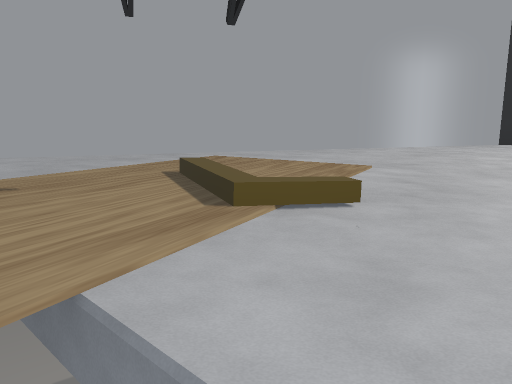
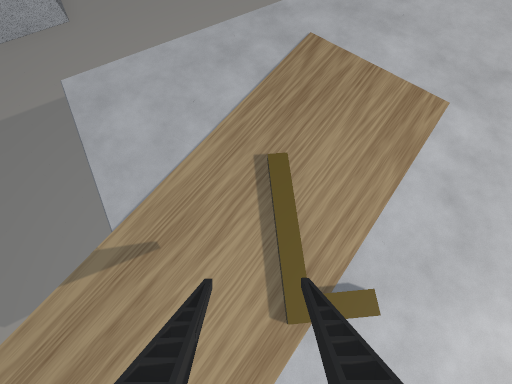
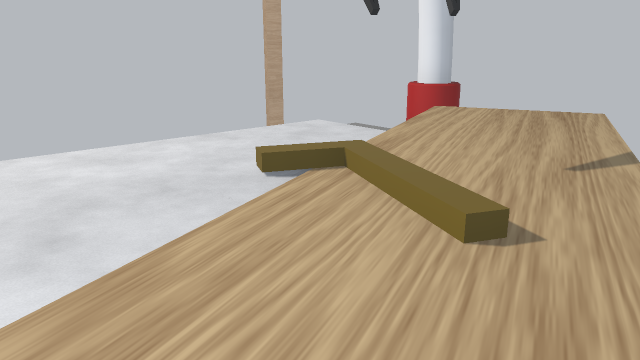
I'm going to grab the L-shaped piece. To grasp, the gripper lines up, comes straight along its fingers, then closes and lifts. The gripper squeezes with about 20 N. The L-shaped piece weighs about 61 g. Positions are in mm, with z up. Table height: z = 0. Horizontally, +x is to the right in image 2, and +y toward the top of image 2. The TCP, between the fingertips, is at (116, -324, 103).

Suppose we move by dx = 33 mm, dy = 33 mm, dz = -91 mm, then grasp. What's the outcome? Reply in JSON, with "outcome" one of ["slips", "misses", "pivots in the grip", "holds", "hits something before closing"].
{"outcome": "holds"}

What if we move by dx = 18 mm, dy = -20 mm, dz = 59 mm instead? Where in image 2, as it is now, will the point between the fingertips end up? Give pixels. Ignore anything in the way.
(307, 329)

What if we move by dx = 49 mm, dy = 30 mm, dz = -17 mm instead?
(327, 239)

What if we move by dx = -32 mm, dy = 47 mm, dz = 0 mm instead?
(207, 207)
